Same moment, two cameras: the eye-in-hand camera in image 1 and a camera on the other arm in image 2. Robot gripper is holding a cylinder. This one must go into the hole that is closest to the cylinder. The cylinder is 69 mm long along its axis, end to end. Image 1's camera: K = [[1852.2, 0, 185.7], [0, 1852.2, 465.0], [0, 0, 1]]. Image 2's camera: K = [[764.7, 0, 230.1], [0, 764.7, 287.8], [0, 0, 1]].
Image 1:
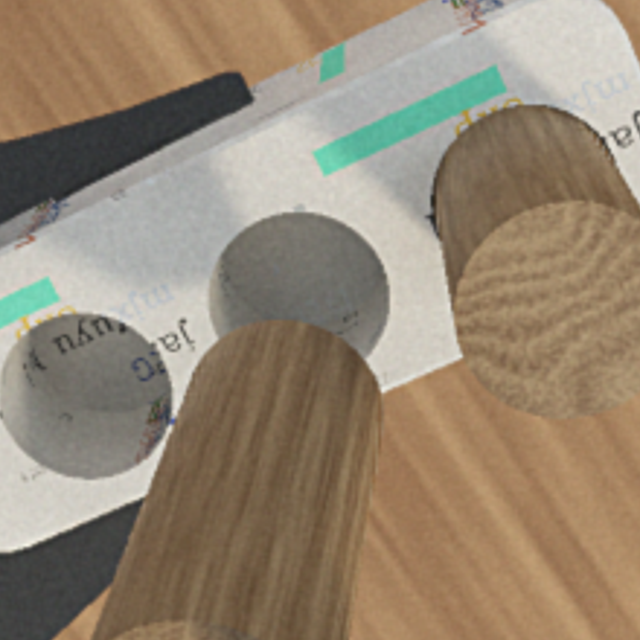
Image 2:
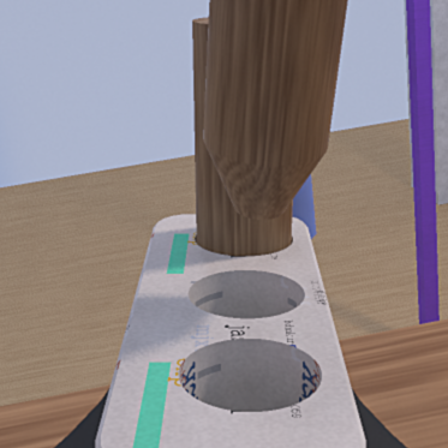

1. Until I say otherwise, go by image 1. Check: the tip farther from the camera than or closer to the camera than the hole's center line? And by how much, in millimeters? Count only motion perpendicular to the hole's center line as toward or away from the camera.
farther, 2 mm

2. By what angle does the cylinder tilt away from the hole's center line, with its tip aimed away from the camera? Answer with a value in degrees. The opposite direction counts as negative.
-7

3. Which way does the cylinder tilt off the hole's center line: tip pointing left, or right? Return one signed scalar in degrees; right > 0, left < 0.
4

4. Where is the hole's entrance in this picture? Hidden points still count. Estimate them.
(298, 300)

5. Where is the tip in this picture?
(298, 361)

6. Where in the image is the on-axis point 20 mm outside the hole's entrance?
(293, 353)

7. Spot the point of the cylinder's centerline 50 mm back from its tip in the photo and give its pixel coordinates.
(233, 602)

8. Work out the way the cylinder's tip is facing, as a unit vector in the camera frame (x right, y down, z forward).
[0.16, -0.46, 0.87]

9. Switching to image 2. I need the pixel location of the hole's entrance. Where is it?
(246, 292)

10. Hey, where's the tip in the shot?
(259, 208)

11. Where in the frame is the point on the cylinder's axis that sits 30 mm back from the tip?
(275, 32)

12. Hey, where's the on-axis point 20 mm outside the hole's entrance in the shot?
(247, 187)

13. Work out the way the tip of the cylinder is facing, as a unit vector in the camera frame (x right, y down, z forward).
[-0.06, 0.85, 0.52]

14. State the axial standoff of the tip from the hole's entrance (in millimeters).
16 mm

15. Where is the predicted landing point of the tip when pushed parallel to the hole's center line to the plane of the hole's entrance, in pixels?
(257, 294)

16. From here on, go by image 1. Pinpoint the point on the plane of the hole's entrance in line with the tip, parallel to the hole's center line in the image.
(301, 318)
